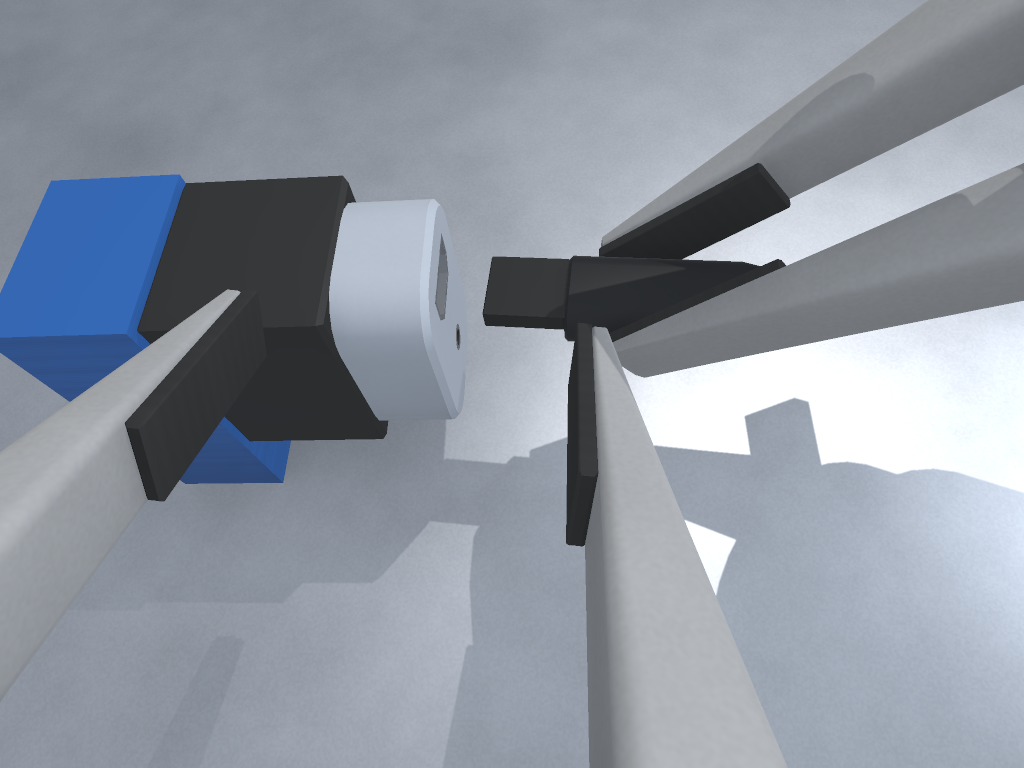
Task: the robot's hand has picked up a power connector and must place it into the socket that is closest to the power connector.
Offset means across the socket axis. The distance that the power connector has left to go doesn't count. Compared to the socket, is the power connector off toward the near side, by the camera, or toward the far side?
Toward the far side, 6.0 mm.

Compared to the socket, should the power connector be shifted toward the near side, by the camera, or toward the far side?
Toward the near side, 6.0 mm.

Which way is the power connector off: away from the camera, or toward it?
away

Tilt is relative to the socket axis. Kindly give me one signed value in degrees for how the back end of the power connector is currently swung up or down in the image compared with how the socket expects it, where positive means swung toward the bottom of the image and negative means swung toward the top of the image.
+4°

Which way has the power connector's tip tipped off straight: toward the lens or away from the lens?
Away from the lens, by 4°.

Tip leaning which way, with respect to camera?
Away from the camera.

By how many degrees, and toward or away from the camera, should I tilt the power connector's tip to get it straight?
4 degrees, toward the camera.

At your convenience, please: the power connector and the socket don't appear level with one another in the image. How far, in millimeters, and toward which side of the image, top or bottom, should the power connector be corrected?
Toward the top, 3.0 mm

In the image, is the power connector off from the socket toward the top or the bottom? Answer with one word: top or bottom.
bottom

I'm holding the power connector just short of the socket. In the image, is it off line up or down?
down
